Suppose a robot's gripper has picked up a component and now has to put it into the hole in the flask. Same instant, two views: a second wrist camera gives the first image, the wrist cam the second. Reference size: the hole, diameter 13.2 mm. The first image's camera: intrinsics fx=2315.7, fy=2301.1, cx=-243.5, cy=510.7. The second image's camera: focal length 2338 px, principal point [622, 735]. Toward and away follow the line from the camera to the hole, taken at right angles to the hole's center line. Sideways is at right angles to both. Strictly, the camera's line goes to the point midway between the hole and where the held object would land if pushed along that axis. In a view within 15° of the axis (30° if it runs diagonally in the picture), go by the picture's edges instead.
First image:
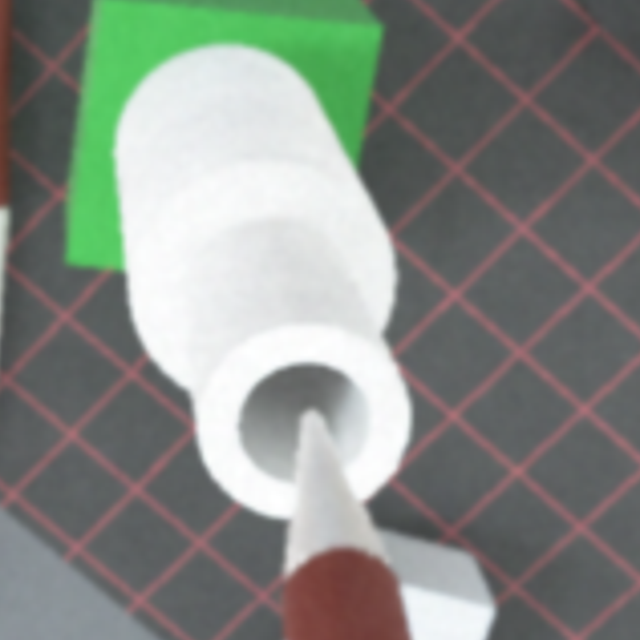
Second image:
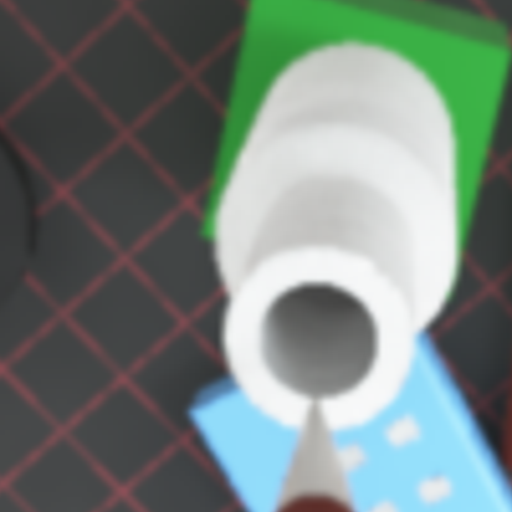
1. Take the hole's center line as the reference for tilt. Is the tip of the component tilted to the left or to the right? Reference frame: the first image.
The tip is tilted to the right.

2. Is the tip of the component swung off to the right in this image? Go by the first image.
Yes.

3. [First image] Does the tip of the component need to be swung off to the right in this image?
No.

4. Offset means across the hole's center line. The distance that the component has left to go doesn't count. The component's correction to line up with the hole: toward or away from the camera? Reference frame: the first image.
Away

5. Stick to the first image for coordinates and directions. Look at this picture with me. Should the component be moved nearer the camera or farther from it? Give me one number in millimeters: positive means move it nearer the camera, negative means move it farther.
-4.3 mm

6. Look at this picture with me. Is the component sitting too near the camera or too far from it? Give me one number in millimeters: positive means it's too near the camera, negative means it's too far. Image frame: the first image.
+4.3 mm
